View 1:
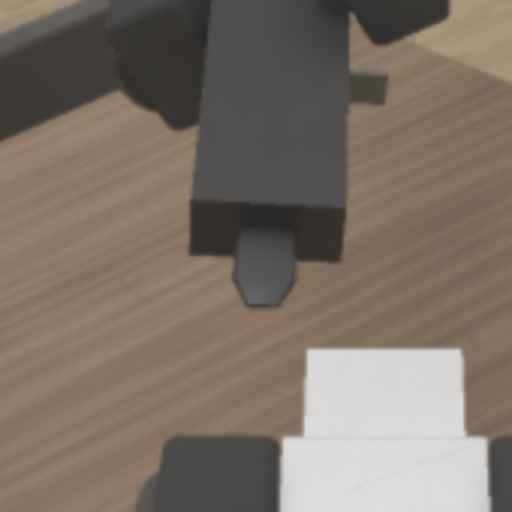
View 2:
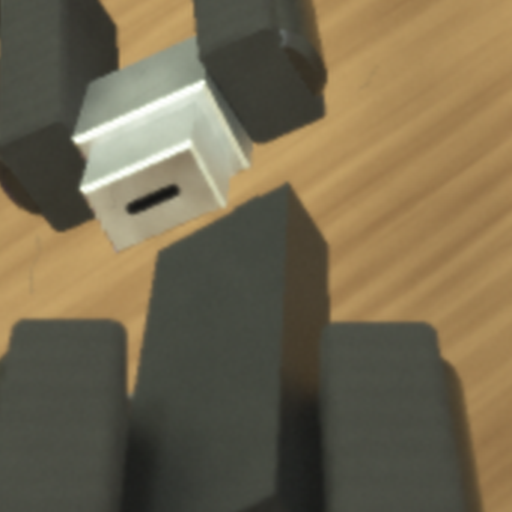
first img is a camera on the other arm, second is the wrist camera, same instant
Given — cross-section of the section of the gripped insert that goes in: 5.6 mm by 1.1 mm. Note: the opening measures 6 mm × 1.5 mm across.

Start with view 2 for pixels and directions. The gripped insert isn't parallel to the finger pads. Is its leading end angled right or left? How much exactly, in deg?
Right, 2.7°

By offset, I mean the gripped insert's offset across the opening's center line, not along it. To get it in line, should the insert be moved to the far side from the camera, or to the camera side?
To the far side from the camera, 5 mm.

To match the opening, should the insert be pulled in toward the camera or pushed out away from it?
Pushed out

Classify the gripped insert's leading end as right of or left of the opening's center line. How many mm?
Right, 9 mm

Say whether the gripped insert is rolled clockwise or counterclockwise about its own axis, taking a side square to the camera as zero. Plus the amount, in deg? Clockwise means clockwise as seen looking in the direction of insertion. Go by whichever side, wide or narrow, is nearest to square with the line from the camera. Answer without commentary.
Counterclockwise, 35.5°

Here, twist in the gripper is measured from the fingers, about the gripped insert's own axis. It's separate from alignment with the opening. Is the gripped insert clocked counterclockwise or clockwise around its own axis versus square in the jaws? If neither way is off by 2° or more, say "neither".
Counterclockwise
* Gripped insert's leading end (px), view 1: (262, 306)
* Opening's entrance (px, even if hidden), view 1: (384, 377)
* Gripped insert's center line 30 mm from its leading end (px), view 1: (277, 62)
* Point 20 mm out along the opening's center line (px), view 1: (384, 194)
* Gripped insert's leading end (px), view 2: (247, 203)
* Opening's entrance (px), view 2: (153, 199)
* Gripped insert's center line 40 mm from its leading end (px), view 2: (224, 466)
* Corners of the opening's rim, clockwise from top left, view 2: (123, 204), (176, 181), (182, 194), (130, 217)
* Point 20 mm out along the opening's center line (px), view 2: (132, 308)
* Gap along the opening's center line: 8 mm
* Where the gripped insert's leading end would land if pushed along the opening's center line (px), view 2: (250, 164)
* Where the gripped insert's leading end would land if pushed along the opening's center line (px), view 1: (257, 383)

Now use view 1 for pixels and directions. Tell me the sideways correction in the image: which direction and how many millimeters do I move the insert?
Right, 10 mm
